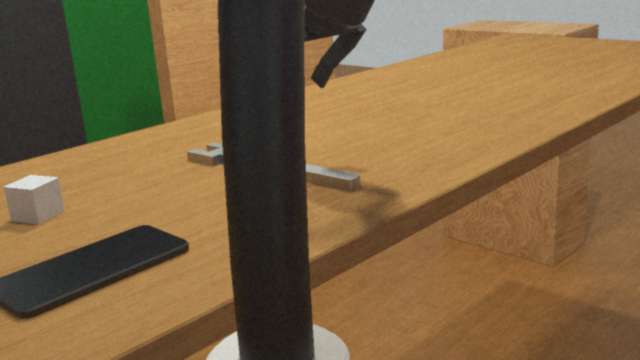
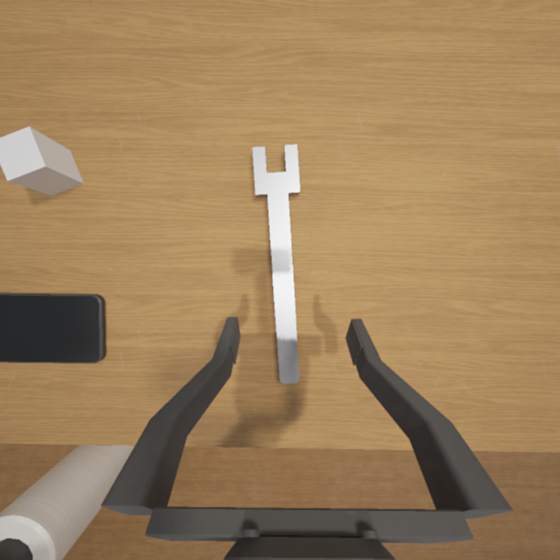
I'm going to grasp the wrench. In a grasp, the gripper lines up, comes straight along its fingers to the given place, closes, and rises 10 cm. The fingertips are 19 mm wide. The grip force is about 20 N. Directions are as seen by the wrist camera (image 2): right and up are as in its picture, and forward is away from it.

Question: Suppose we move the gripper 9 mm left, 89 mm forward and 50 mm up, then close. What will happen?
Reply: It's held firmly, and lifts cleanly.

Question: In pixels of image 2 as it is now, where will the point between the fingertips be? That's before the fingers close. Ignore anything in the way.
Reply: (279, 262)

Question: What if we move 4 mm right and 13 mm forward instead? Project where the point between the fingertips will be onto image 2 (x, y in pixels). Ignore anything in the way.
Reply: (298, 323)

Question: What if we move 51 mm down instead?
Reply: (293, 406)
